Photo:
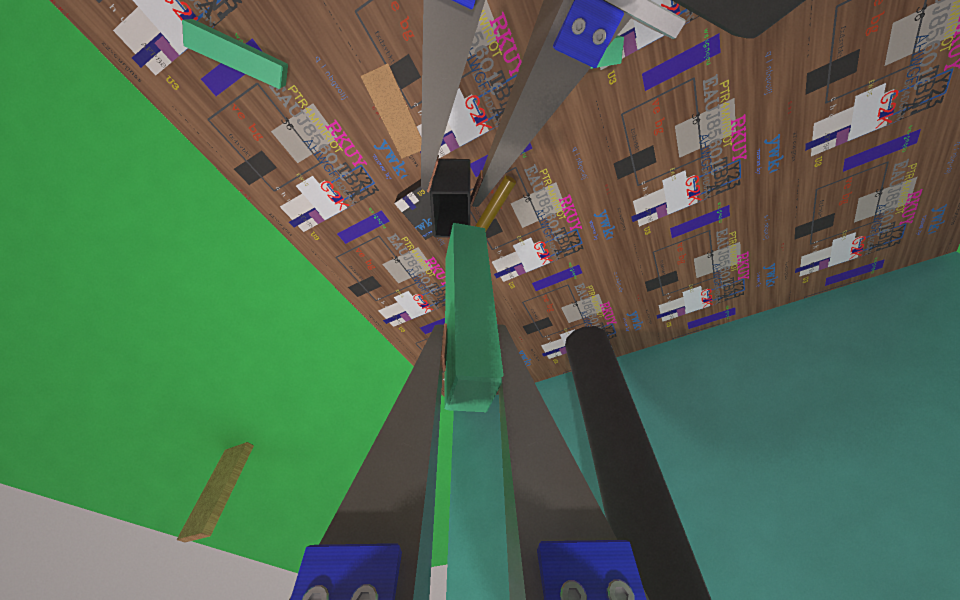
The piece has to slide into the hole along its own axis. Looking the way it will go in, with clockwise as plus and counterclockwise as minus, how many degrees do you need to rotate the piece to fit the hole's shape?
-12°

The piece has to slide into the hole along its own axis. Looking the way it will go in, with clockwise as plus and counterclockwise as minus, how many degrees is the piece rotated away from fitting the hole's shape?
+12°

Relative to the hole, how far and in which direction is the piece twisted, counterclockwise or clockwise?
It's twisted 12° clockwise.

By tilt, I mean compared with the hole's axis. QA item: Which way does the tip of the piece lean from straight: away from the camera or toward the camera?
The tip leans 4° toward the camera.

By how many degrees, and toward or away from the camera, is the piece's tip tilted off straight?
4 degrees, toward the camera.

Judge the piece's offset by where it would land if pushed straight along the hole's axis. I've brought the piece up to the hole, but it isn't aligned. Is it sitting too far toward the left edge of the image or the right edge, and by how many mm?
The right edge, 7.1 mm

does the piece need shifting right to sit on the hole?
no

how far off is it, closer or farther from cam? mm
farther, 13.2 mm

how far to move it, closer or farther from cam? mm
closer, 13.2 mm

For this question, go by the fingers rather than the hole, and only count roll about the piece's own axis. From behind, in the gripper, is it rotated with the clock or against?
with

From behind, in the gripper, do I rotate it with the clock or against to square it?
against

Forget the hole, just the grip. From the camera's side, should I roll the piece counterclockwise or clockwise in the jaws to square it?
counterclockwise

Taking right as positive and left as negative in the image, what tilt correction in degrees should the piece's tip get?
3°

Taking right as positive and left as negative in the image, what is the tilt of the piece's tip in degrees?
-3°

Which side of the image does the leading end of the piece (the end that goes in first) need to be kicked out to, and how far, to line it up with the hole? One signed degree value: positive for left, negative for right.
-3°
